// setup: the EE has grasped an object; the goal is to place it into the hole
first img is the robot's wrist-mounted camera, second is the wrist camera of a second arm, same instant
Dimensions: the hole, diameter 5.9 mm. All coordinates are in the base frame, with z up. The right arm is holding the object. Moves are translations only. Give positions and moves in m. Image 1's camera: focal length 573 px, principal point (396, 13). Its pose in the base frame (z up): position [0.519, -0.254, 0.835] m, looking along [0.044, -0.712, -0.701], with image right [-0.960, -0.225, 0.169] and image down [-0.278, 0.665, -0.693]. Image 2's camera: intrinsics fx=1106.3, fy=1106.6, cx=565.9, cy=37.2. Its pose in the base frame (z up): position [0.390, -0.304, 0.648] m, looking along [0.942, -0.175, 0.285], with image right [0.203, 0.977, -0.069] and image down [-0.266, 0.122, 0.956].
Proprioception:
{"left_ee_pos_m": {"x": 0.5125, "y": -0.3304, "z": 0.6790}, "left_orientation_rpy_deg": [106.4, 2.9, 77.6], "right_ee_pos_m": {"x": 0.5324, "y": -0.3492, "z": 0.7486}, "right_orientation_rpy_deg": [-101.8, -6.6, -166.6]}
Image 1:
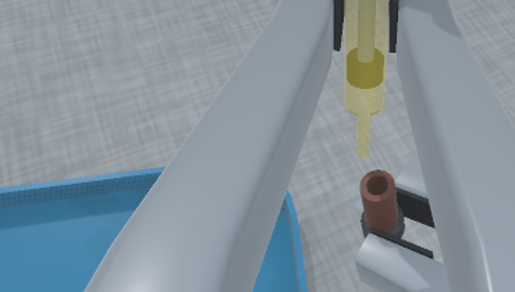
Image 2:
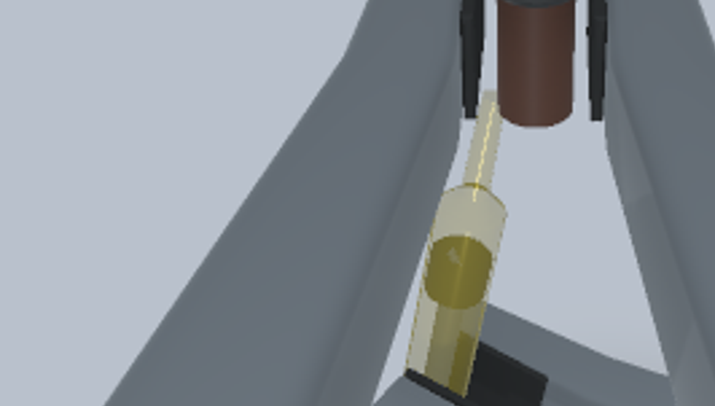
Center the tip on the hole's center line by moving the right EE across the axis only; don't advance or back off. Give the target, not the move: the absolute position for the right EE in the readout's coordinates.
{"x": 0.5270, "y": -0.3423, "z": 0.7499}
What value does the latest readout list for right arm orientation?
[-101.8, -6.6, -166.6]
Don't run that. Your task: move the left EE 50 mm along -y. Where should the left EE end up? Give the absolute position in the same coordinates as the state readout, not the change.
{"x": 0.5125, "y": -0.3804, "z": 0.6790}
